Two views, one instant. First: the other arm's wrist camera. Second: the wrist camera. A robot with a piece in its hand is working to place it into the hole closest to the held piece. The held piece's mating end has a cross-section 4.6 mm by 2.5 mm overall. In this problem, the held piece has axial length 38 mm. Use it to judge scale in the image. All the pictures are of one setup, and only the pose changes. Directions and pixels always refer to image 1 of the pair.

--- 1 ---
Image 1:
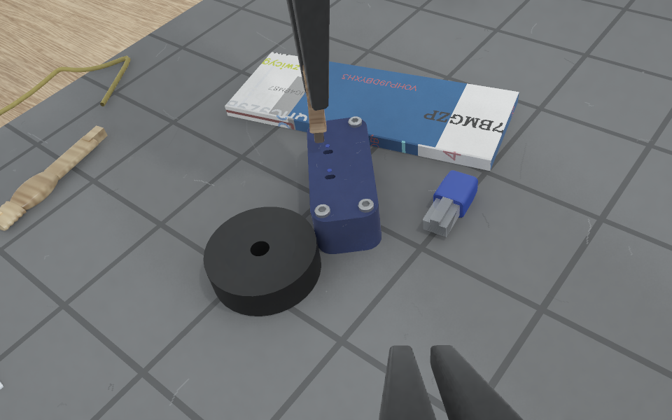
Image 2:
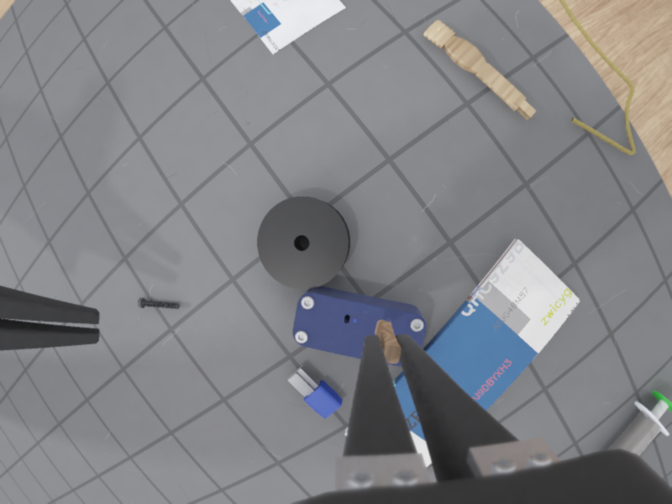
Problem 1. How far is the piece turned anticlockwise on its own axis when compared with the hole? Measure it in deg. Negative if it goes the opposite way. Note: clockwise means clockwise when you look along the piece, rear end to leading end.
-1
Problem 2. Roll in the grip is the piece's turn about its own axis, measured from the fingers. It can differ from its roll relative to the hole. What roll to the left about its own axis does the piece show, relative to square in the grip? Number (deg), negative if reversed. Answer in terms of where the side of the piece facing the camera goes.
12
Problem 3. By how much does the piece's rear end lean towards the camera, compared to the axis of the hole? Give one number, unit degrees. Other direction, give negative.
-6
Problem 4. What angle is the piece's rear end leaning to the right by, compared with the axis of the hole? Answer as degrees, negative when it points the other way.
4
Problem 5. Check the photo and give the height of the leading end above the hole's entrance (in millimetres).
7.0 mm

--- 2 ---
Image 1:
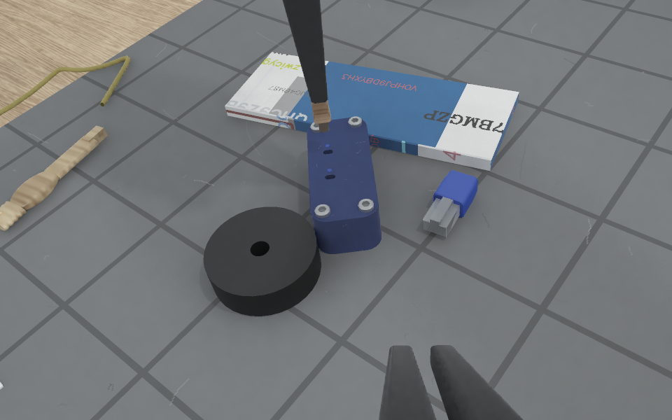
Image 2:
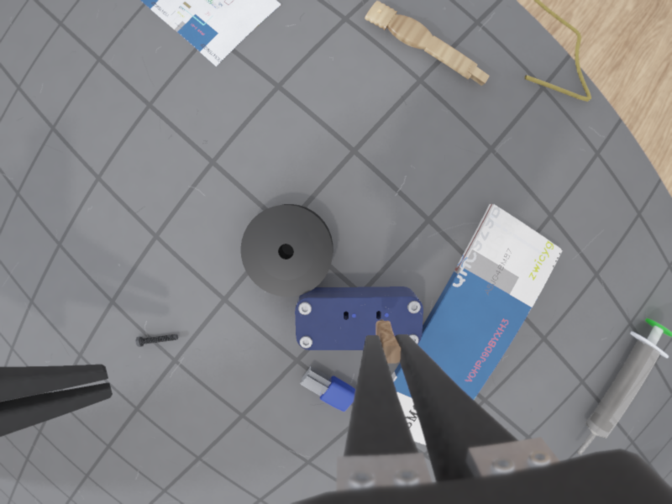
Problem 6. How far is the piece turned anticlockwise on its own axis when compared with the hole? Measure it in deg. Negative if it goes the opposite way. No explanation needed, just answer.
0
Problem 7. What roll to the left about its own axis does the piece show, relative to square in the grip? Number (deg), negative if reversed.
0
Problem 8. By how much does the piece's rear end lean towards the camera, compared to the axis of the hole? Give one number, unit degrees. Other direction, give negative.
0
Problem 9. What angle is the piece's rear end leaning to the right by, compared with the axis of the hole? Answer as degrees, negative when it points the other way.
0
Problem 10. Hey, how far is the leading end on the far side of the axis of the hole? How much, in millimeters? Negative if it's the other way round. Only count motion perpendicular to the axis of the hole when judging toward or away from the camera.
0.0
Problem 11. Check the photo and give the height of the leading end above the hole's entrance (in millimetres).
13.4 mm
